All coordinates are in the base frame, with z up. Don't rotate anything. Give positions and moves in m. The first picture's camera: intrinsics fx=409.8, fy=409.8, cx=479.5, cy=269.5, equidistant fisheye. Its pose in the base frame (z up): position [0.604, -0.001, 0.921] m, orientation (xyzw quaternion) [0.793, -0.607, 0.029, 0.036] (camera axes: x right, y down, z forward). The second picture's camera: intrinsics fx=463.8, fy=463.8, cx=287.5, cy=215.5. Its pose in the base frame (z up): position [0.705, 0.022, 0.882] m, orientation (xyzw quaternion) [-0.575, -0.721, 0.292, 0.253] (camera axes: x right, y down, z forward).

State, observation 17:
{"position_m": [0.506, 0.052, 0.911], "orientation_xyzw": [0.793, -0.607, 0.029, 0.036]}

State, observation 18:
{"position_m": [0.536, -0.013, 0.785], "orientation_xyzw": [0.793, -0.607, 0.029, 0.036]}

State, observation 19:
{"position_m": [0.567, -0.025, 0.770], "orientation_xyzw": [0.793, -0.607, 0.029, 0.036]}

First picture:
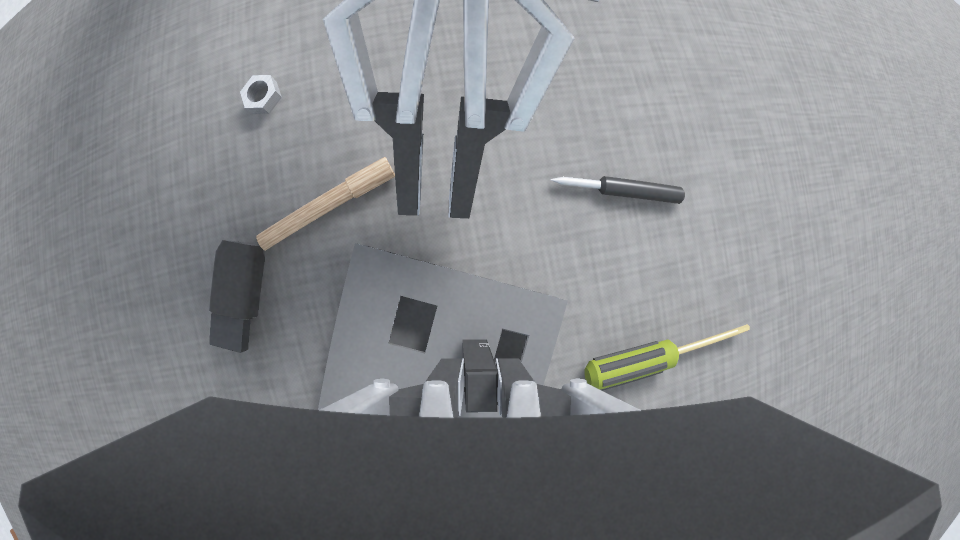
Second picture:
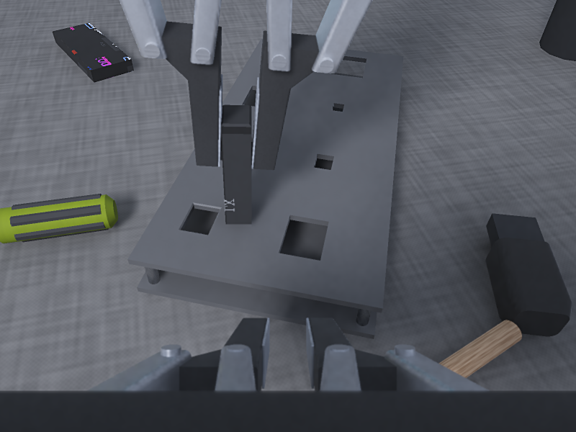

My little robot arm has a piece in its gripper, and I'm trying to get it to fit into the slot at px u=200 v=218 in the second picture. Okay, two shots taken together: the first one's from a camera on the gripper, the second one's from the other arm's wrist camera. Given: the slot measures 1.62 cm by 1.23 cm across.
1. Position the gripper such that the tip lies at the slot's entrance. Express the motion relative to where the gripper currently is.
[0.006, -0.015, -0.001]
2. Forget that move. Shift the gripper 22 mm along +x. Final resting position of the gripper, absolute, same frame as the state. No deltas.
[0.589, -0.025, 0.770]
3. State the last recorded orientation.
[0.793, -0.607, 0.029, 0.036]
